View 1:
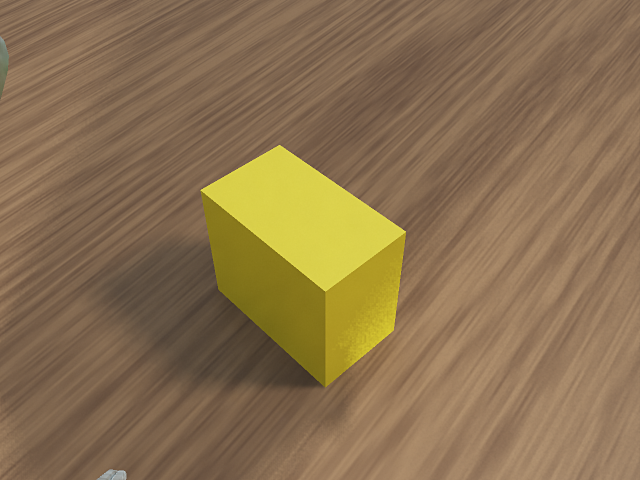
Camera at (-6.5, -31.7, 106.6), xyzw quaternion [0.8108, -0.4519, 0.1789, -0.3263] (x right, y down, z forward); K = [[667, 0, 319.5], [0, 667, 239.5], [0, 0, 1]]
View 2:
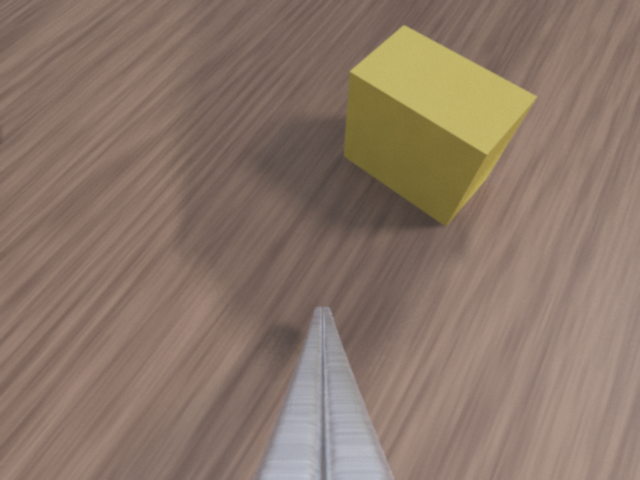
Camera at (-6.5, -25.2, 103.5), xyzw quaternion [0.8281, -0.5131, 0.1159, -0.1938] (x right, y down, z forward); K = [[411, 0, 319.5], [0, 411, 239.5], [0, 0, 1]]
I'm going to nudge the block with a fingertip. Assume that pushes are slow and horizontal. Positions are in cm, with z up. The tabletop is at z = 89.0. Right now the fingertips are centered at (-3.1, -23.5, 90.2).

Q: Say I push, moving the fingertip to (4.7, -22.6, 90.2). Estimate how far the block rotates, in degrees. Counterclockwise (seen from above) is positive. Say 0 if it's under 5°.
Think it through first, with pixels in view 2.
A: The push goes from (322, 315) to (387, 137).
In view 2, it goes mostly up.
The center of mass is at (426, 130). Projected to the push's height, it's at (419, 149).
The push's line passes left of the center of mass.
Pushing up, left of the center of mass, turns it clockwise.
Answer: -25
